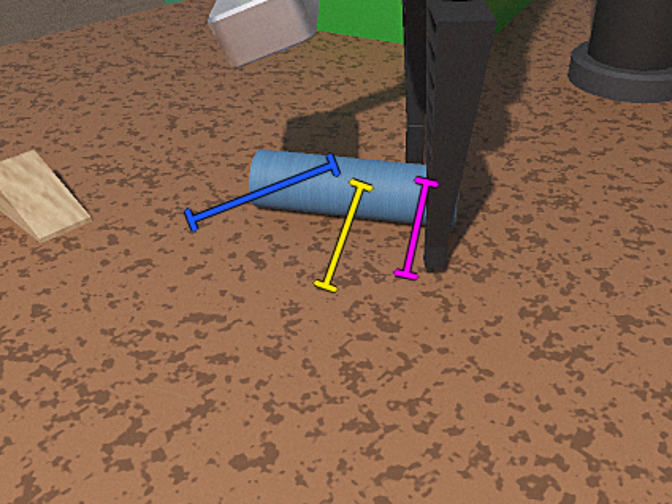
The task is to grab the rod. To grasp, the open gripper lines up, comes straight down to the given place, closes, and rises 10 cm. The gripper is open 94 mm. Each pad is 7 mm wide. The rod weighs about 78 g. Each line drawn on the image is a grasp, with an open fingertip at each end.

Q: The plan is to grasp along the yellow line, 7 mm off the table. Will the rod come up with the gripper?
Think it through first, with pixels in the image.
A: Open fingertips: (325, 286) and (361, 185)
Way in: clear.
The fingers overlap it by 25 mm from their tips.
Width at the pads: 31 mm
Once gripped, the pads press on it head-on.
Weight: about 78 g
Center of mass: (355, 188), 1 mm horizontally from the middle of where it's gripped
The pads can hold that.
Answer: Yes
